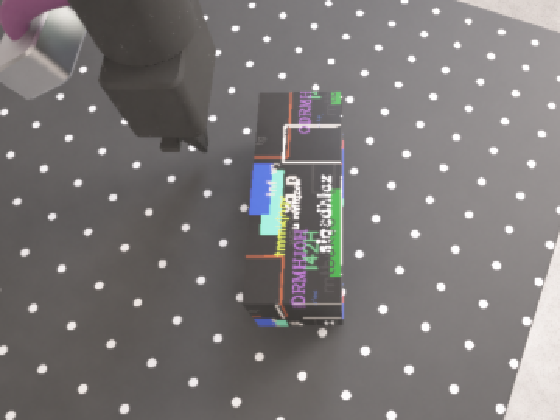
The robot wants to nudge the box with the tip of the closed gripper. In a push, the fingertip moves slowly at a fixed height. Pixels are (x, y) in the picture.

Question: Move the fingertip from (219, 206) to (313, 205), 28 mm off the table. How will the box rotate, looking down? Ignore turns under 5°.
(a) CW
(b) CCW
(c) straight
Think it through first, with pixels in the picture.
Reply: In the picture, it goes mostly right.
The center of mass is at (300, 207).
The push's line passes through the center of mass.
Pushing right, through the center of mass, slides it with almost no turn.
Answer: c
